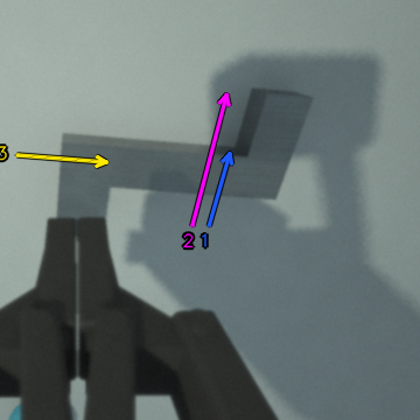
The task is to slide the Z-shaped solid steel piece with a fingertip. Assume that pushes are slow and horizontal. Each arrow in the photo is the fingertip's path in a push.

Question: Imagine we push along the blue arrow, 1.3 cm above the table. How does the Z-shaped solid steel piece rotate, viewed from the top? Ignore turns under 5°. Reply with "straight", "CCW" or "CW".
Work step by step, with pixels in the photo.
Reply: The push goes from [209, 225] to [229, 153].
In the photo, it goes mostly up.
The center of mass is at [169, 166].
The push's line passes right of the center of mass.
Pushing up, right of the center of mass, turns it counterclockwise.
Answer: CCW
